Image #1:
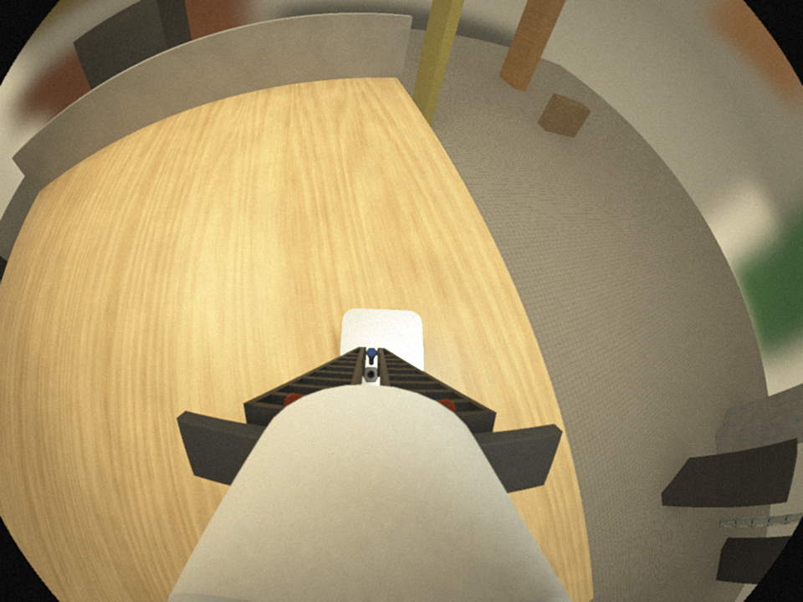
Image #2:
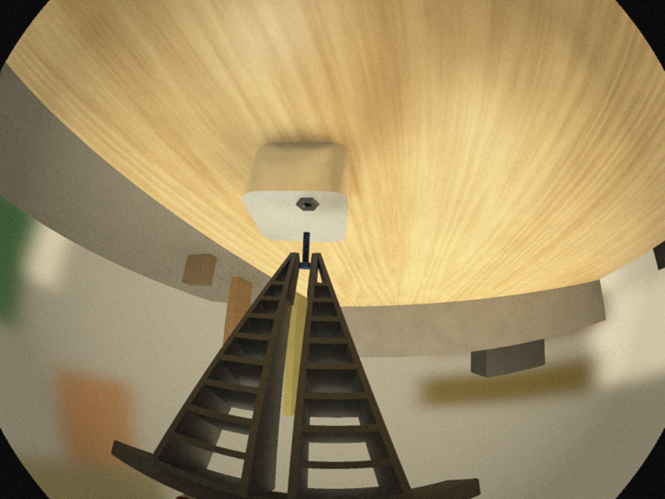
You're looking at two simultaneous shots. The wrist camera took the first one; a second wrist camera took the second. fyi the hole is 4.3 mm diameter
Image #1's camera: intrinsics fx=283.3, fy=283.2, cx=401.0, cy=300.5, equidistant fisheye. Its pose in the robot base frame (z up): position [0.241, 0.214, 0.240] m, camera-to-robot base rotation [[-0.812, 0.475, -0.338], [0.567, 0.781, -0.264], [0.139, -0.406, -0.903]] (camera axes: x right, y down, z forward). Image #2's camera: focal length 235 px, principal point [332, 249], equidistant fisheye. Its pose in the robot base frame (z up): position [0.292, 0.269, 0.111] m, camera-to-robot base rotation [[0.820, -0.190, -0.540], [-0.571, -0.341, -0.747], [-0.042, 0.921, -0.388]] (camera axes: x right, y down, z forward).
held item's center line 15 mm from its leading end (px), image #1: [371, 354]
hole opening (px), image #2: [307, 205]
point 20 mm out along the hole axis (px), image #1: [372, 369]
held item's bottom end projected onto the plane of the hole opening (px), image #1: [370, 366]
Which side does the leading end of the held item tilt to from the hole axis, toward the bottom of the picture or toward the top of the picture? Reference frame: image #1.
down
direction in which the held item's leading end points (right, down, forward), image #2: [0.01, -0.97, 0.25]
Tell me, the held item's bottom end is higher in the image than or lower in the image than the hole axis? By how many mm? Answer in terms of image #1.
higher, 5.4 mm
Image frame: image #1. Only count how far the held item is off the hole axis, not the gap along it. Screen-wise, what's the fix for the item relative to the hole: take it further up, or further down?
Take it further down on the screen.
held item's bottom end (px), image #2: [306, 232]
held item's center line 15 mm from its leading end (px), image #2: [305, 259]
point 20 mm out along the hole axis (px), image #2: [303, 238]
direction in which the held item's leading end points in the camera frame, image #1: [-0.11, 0.53, 0.84]
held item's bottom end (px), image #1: [371, 362]
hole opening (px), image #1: [371, 374]
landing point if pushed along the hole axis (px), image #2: [308, 211]
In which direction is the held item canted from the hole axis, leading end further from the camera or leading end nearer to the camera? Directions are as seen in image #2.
nearer
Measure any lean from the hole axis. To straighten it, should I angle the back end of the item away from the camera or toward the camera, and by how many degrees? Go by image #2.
Toward the camera, 8 degrees
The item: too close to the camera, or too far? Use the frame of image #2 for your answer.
Too far
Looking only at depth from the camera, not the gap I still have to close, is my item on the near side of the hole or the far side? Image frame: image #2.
It's on the far side.
